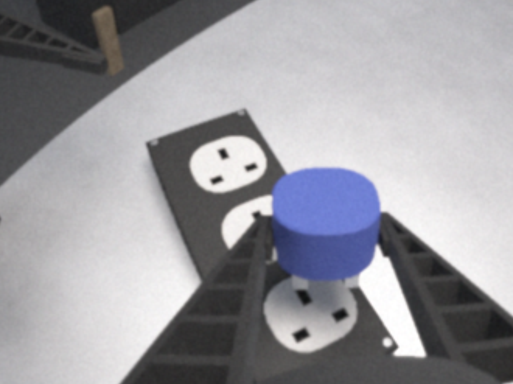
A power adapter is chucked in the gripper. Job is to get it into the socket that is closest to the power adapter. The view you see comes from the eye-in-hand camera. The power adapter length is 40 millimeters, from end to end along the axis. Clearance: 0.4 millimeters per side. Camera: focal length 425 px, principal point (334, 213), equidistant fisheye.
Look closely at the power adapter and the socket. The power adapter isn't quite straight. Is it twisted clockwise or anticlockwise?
clockwise
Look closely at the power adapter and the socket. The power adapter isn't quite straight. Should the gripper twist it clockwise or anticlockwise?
anticlockwise
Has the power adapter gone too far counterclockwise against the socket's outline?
No
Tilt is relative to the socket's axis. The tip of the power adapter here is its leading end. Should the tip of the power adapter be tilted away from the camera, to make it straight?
Yes
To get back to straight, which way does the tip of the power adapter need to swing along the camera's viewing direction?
Away from the camera
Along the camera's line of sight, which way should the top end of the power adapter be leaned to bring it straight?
Toward the camera
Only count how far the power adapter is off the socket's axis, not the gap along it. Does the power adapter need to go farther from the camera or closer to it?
Closer to the camera, by 10 mm.
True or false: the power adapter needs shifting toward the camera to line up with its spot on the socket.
True
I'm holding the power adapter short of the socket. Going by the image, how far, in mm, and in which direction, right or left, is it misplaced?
1 mm, right
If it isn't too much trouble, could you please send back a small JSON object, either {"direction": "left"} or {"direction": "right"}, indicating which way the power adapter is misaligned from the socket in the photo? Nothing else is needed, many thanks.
{"direction": "right"}
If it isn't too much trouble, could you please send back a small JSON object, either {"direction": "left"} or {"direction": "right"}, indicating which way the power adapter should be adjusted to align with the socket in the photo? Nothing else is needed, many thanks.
{"direction": "left"}
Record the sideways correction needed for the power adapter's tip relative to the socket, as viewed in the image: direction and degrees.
Left, 10°
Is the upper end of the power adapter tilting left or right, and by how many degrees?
Left, 10 degrees
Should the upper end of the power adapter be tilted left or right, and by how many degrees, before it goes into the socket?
Right, 10 degrees
